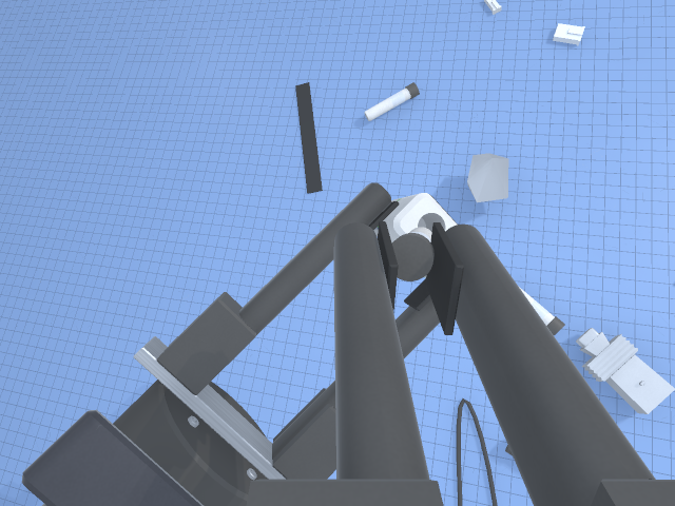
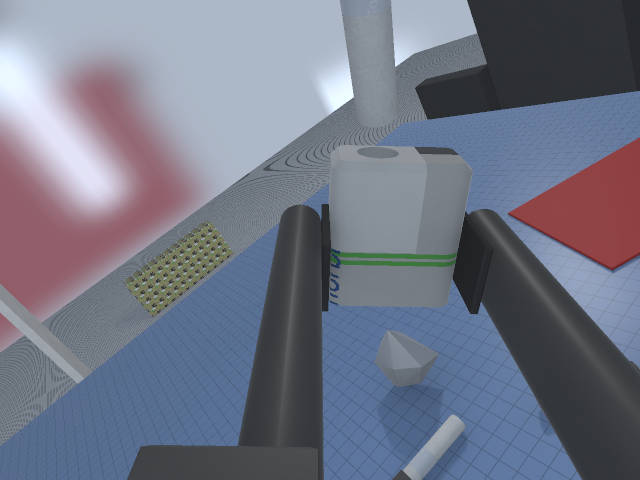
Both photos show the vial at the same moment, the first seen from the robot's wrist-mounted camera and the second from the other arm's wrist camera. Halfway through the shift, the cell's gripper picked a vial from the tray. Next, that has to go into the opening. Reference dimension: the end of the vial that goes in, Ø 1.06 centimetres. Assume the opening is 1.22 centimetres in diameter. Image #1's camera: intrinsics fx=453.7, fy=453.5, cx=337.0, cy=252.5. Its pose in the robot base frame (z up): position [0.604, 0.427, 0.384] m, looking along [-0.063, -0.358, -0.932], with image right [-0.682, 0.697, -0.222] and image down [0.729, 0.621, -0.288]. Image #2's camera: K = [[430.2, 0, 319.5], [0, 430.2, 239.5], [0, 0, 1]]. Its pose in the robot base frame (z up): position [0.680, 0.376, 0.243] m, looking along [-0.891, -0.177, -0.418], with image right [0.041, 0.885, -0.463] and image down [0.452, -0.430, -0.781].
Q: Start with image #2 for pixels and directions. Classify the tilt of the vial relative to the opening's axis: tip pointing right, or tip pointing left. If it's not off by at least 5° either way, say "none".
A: Right
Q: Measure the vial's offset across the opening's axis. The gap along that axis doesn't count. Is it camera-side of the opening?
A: Yes.
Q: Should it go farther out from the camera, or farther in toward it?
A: Farther out from the camera, 9.9 mm.
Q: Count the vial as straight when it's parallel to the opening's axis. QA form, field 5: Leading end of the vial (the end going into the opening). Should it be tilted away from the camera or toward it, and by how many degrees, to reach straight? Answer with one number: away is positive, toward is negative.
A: -20°
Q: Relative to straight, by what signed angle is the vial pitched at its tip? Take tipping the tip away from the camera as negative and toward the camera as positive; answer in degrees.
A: -20°
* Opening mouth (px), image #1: [431, 227]
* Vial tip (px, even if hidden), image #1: [421, 240]
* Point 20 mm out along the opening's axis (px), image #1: [450, 227]
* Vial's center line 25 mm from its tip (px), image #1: [416, 247]
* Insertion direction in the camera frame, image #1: [-0.14, -0.05, 0.99]
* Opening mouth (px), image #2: [377, 152]
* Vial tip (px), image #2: [377, 117]
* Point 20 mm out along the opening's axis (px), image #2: [384, 79]
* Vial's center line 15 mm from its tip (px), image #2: [371, 60]
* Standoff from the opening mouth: 11.9 mm
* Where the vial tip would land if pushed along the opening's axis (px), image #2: [373, 161]
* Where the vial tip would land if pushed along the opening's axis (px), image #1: [411, 239]
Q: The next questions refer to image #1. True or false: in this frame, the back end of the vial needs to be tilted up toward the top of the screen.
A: True
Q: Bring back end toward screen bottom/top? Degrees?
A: Toward screen top, 4°
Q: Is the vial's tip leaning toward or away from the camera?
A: It's leaning away from the camera.
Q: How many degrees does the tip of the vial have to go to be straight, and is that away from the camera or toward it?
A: 22°, toward the camera
